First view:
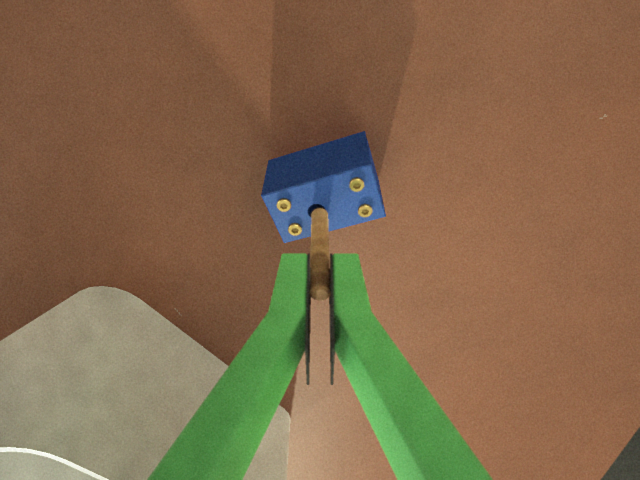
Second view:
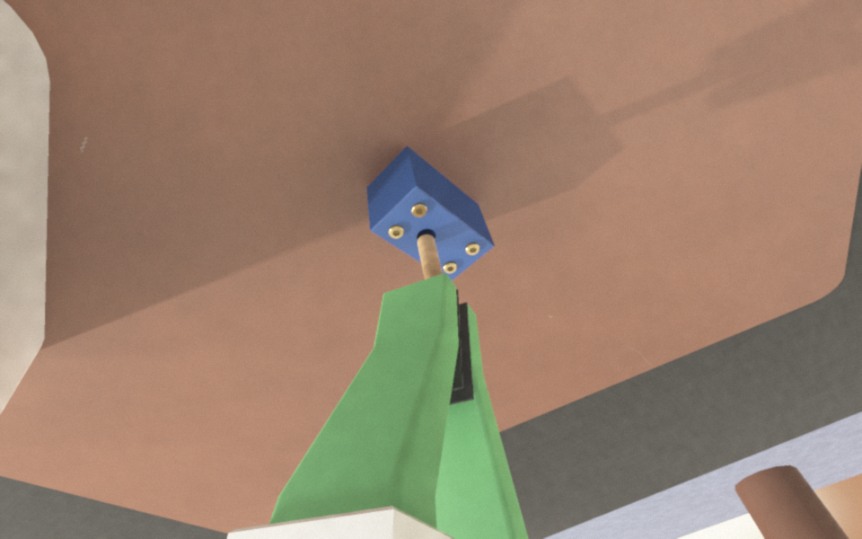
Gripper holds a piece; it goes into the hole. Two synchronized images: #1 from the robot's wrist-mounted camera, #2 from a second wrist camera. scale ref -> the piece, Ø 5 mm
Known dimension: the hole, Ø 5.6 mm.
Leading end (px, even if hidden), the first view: (319, 213)
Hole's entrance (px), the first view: (316, 211)
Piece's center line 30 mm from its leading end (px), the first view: (320, 282)
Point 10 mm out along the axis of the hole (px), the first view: (316, 231)
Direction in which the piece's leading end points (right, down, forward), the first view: [0.00, -0.62, 0.79]
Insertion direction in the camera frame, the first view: [0.00, -0.61, 0.79]
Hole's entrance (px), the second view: (426, 236)
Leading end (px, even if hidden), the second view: (425, 240)
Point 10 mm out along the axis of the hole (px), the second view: (431, 259)
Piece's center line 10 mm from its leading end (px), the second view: (430, 263)
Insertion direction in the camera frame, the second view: [-0.15, -0.67, 0.72]
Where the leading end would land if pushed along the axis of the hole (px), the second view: (425, 239)
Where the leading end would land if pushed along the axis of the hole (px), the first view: (319, 213)
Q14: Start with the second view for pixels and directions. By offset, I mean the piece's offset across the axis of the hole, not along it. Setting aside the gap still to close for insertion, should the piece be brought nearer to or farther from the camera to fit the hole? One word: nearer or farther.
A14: nearer
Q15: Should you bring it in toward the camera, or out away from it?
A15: In toward the camera
